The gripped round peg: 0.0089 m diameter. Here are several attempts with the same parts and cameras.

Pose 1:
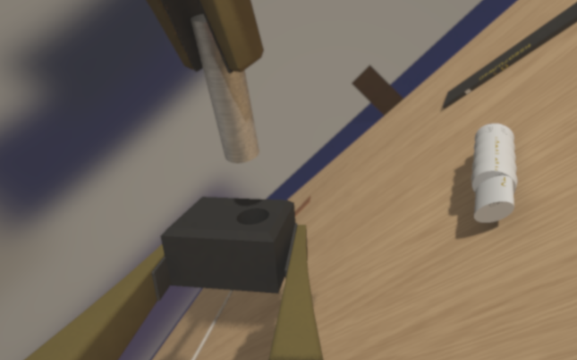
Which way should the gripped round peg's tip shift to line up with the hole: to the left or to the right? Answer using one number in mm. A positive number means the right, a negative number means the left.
1.0
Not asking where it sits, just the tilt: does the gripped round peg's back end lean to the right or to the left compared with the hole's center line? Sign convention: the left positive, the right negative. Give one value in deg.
4
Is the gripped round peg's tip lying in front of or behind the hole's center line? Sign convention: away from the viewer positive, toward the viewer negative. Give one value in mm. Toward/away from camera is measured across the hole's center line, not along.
-1.0
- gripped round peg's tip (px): (242, 153)
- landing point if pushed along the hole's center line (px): (249, 218)
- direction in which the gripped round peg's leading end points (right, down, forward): [0.02, 0.84, 0.54]

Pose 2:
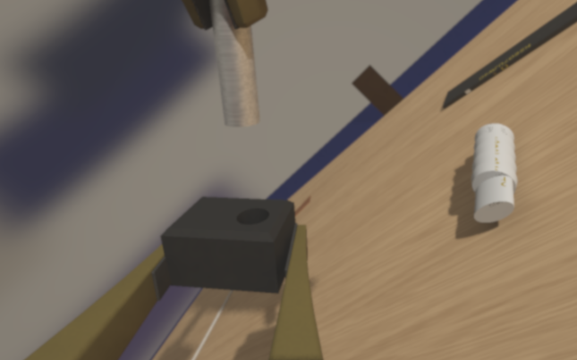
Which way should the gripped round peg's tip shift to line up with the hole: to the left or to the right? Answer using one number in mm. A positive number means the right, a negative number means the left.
0.0
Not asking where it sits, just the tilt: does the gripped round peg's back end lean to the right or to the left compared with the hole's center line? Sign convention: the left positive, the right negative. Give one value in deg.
0
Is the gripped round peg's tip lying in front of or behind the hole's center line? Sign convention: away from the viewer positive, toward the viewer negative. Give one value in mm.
0.0
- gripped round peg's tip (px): (242, 122)
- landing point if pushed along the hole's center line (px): (253, 216)
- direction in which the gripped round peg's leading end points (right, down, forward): [0.02, 0.95, 0.31]

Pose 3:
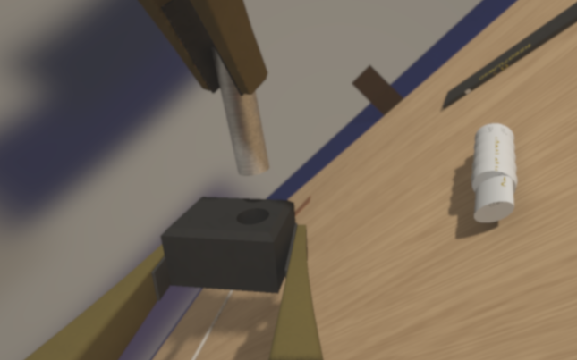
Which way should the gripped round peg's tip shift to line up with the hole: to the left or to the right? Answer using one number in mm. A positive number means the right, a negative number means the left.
-1.7
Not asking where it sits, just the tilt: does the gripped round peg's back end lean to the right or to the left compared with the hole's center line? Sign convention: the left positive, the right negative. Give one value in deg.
5
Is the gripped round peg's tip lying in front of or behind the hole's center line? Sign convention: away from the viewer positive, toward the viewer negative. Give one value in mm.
4.9
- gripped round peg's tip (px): (254, 169)
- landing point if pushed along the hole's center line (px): (258, 207)
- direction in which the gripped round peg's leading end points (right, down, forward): [0.11, 0.95, 0.29]

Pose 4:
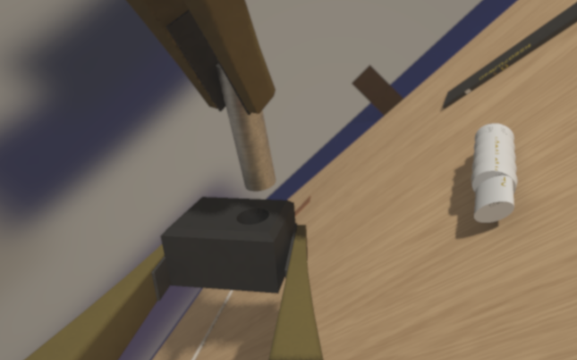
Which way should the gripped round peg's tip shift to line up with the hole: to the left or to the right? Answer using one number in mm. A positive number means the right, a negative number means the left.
-3.1
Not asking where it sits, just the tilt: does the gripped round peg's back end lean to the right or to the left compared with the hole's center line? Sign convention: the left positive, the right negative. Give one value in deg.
6
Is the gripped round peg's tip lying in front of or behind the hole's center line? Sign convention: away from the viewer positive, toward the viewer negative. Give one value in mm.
3.5
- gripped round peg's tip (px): (260, 182)
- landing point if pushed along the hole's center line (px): (263, 208)
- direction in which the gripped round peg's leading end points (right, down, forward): [0.08, 0.90, 0.43]

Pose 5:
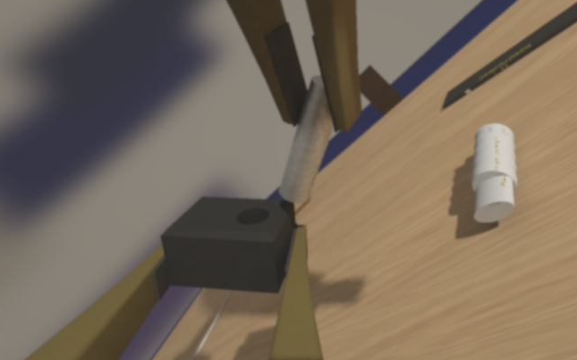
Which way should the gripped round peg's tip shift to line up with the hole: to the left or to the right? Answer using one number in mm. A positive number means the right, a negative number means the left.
-12.2
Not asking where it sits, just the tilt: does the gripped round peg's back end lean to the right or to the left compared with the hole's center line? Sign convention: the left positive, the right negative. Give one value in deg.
-16
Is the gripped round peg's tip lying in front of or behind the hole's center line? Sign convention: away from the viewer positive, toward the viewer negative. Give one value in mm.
0.8
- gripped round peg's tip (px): (294, 192)
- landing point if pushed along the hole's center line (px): (295, 209)
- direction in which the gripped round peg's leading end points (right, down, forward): [-0.30, 0.84, 0.45]

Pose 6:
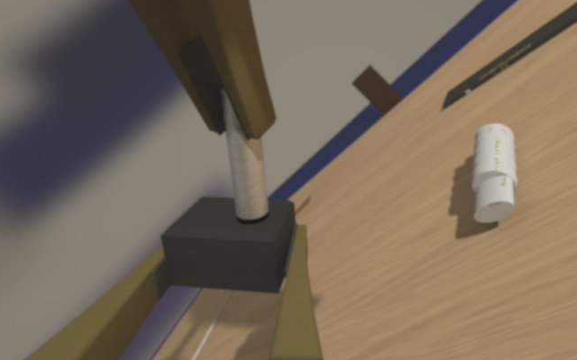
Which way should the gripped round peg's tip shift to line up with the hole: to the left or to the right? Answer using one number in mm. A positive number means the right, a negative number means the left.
0.0
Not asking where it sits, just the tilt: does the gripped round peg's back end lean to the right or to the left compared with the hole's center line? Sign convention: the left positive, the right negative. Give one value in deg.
0
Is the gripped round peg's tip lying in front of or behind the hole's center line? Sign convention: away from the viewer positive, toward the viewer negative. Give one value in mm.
0.0
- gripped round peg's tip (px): (252, 211)
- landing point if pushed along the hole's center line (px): (253, 216)
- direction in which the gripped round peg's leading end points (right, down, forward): [0.02, 0.95, 0.31]

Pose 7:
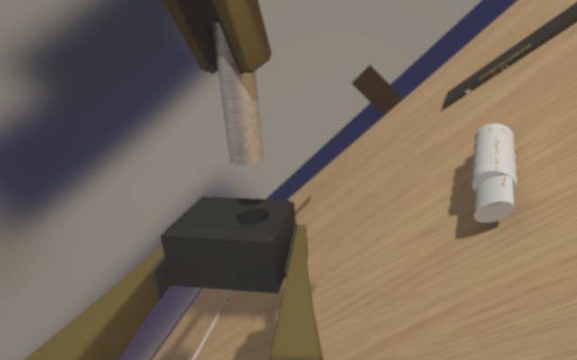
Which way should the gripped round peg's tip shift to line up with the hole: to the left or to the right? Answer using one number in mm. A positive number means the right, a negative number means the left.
0.0
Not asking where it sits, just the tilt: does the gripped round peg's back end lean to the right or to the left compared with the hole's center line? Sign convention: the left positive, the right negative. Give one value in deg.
0
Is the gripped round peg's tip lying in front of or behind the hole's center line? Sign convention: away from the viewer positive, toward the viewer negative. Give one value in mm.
-0.1
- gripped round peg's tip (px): (246, 158)
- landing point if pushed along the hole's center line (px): (253, 216)
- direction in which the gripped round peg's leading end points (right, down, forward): [0.02, 0.95, 0.31]

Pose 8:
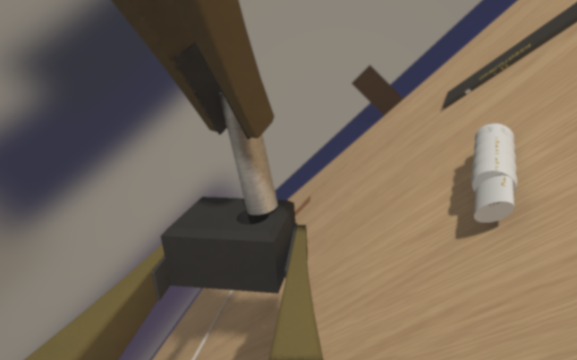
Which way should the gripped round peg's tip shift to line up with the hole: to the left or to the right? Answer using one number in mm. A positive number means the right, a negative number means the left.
-2.9
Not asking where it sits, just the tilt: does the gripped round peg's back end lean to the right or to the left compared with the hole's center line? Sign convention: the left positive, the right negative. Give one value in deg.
6
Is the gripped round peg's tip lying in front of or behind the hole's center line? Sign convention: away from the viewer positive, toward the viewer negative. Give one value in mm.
2.7
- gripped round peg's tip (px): (262, 207)
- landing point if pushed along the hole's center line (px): (262, 210)
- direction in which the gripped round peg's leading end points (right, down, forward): [0.15, 0.96, 0.25]
